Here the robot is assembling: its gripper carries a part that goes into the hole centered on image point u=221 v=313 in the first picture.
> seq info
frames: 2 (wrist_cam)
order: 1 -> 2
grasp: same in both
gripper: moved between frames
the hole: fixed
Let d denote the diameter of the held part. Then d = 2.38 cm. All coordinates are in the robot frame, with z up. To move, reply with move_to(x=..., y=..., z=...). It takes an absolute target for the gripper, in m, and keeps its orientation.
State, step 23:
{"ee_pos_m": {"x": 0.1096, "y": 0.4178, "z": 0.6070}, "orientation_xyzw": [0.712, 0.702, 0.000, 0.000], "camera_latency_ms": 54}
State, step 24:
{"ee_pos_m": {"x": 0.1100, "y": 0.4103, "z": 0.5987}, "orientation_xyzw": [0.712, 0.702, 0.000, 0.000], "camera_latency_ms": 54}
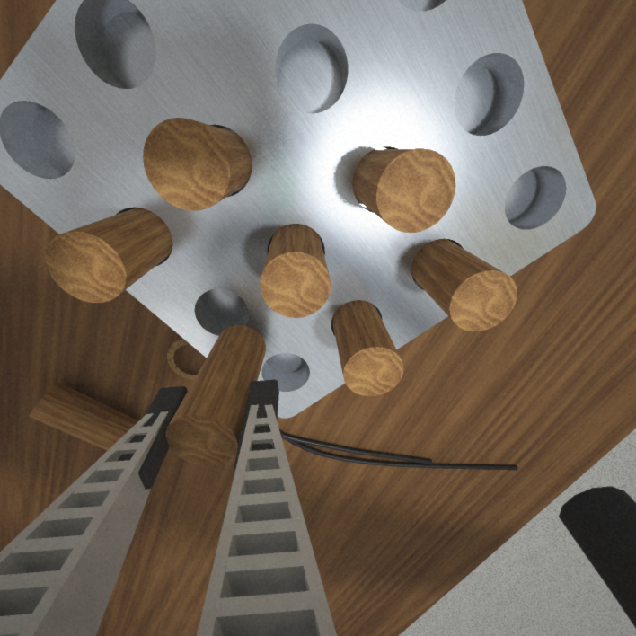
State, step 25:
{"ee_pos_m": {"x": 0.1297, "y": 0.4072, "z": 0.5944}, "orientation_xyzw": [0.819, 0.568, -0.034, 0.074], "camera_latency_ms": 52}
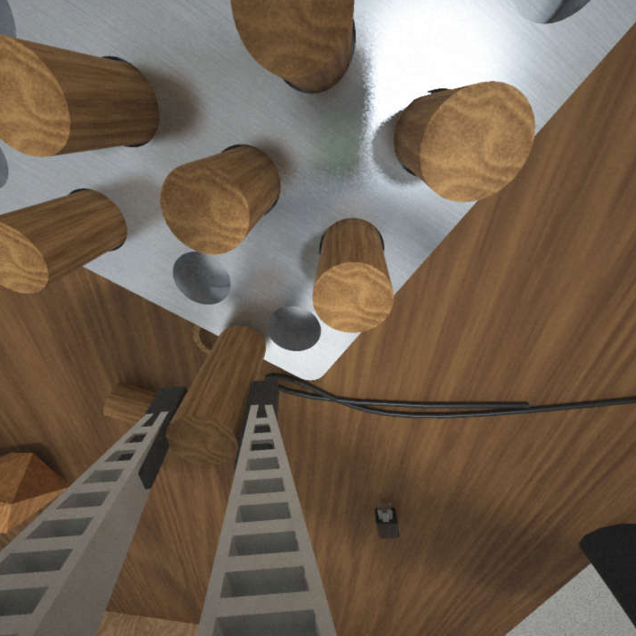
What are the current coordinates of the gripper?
{"x": 0.1297, "y": 0.4072, "z": 0.5944}

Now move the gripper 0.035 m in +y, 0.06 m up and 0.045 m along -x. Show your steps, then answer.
Now at {"x": 0.1297, "y": 0.4072, "z": 0.5944}
Move by {"x": -0.0450, "y": 0.0350, "z": 0.0600}
x: 0.1297 - 0.0450 = 0.0847
y: 0.4072 + 0.0350 = 0.4422
z: 0.5944 + 0.0600 = 0.6544
=> move_to(x=0.0847, y=0.4422, z=0.6544)
